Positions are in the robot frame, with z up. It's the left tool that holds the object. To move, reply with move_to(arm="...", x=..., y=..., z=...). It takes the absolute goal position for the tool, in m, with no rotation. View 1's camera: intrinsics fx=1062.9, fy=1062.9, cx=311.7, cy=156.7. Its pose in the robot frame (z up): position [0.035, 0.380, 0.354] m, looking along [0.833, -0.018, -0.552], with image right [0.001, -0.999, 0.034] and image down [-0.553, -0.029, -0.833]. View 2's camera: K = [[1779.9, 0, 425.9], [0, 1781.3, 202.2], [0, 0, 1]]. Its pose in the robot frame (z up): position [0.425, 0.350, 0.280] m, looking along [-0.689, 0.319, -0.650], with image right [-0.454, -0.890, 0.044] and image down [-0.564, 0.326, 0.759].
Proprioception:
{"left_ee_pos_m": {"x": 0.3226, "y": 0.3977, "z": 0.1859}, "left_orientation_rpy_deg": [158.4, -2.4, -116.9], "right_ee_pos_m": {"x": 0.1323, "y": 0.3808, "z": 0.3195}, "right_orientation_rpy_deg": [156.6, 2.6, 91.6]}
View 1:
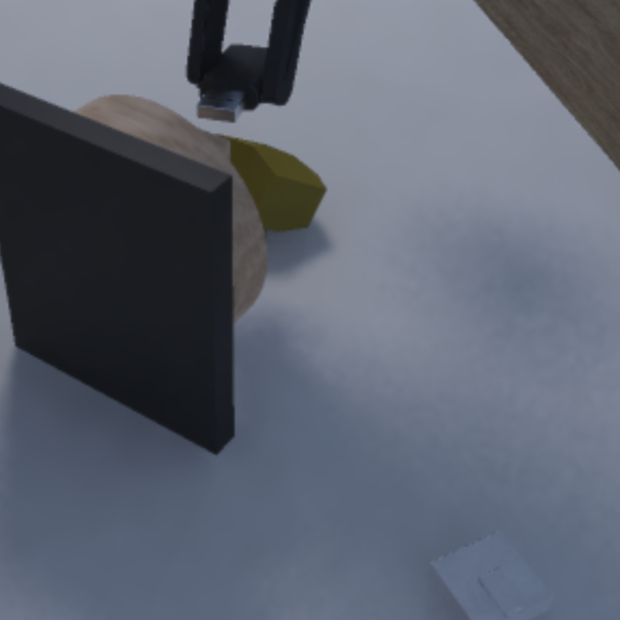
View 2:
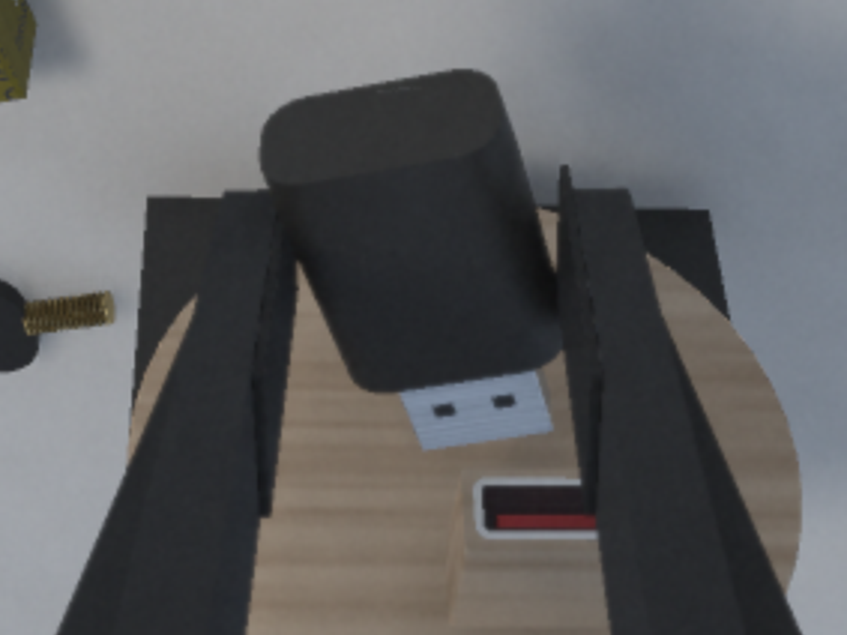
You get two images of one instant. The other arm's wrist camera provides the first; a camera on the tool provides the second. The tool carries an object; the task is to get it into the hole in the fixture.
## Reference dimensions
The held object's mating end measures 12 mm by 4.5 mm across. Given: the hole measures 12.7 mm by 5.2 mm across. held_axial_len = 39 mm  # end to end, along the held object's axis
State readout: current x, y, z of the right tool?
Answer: {"x": 0.1323, "y": 0.3808, "z": 0.3195}

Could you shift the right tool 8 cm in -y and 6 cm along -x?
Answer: move_to(arm="right", x=0.0723, y=0.3008, z=0.3195)

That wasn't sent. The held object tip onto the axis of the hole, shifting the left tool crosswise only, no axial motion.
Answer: move_to(arm="left", x=0.3186, y=0.3912, z=0.1860)

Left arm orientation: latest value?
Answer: [158.4, -2.4, -116.9]
